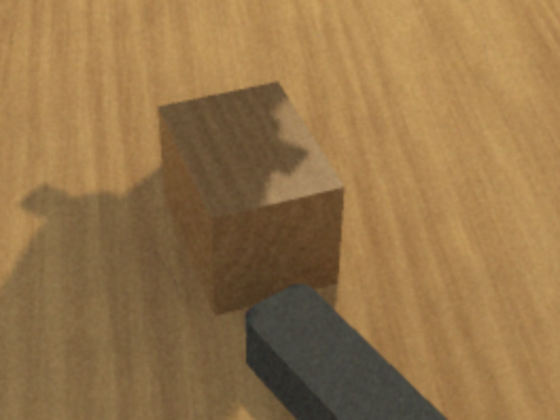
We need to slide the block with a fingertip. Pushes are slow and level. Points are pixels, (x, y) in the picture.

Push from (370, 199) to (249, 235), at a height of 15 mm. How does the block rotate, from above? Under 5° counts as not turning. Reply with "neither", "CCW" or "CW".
CW
